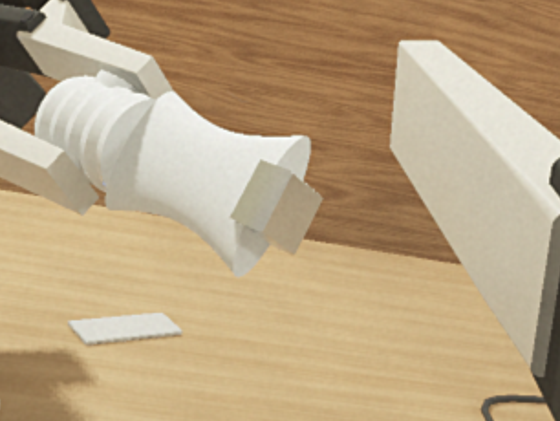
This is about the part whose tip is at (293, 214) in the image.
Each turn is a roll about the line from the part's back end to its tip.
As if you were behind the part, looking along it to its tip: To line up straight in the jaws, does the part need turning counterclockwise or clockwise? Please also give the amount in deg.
16.5 degrees counterclockwise

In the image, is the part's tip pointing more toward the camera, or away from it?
toward

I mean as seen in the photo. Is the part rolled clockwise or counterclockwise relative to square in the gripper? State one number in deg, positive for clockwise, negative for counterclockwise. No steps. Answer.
-16.5

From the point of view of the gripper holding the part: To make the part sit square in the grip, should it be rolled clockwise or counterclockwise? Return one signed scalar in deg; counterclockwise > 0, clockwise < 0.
16.5
